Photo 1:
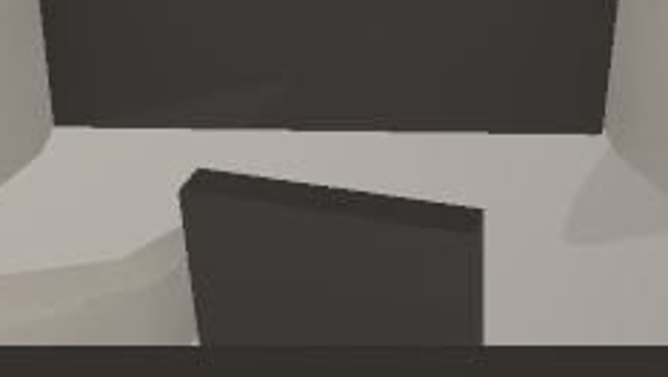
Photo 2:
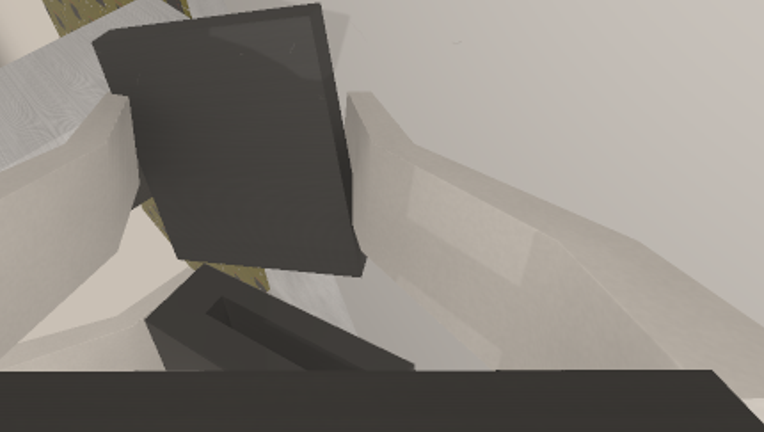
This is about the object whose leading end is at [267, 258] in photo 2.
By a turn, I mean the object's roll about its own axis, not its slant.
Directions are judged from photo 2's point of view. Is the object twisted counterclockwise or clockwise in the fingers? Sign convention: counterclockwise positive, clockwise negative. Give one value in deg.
-23

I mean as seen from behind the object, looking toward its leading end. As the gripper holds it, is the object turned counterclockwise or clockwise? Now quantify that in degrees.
clockwise, 23 deg

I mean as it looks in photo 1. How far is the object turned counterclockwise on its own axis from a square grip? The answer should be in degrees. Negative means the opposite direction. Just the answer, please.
23

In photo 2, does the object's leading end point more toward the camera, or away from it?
away
